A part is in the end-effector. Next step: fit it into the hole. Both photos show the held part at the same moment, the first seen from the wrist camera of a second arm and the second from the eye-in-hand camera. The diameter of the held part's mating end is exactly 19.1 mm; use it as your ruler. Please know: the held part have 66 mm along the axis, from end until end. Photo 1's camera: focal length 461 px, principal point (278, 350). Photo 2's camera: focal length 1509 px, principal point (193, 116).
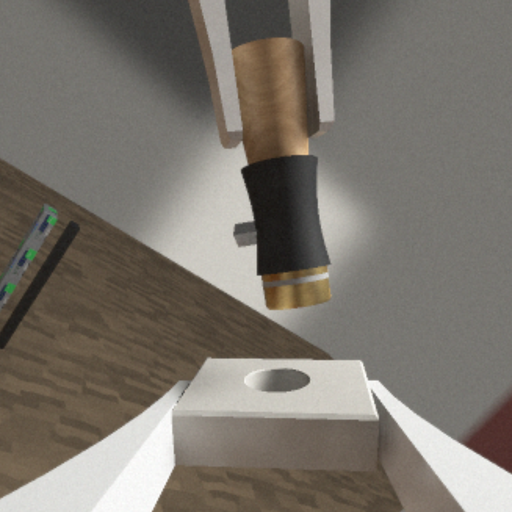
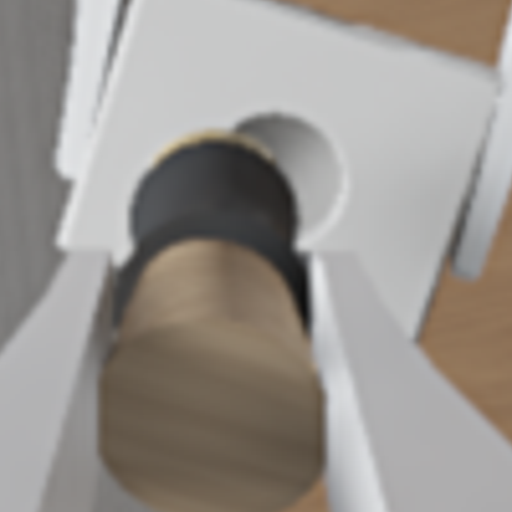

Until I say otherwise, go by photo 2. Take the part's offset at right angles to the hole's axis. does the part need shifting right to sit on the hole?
yes

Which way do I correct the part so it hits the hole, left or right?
right

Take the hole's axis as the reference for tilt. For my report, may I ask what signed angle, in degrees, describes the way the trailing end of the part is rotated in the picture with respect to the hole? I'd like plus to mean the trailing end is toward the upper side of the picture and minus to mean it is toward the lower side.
-8°

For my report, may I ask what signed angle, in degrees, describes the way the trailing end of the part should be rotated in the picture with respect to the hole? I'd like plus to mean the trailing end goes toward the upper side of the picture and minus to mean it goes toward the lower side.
+8°

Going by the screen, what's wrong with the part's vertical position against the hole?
It's high

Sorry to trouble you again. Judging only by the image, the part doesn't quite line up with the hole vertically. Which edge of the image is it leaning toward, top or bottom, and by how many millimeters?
Top, 1.3 mm

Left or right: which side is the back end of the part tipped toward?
Right
